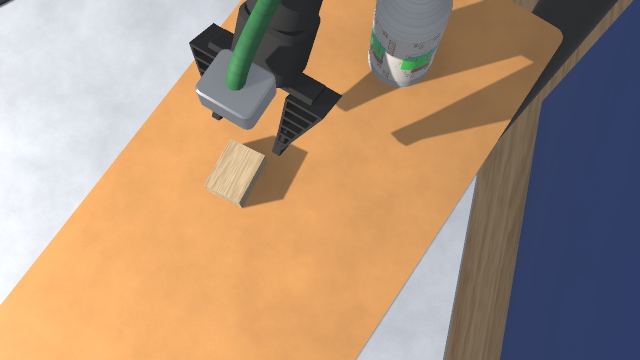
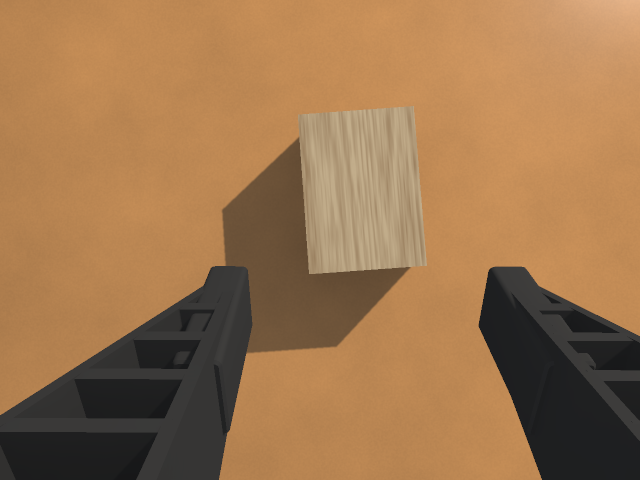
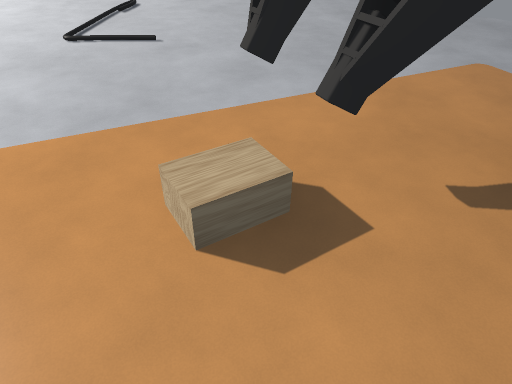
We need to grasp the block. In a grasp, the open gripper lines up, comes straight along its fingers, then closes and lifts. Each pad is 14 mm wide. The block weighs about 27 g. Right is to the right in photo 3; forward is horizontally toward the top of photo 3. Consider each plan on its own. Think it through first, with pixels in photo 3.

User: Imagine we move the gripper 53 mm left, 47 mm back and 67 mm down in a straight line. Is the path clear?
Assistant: Path of the gripper's tip: [290, 76] to [167, 265]
Height above the table: 63 mm to -4 mm
After 51 mm, a finger hits the block at [214, 148].
Answer: No

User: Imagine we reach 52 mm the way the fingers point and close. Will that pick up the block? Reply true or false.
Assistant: Open fingertips: [215, 151] and [264, 211]
Their height above the table: 18 mm
Way in: clear.
The fingers overlap it by 11 mm from their tips.
Width at the pads: 36 mm
Once gripped, the pads press on it head-on.
Weight: about 27 g
Center of mass: [225, 188]
The pads can hold that.
Answer: true
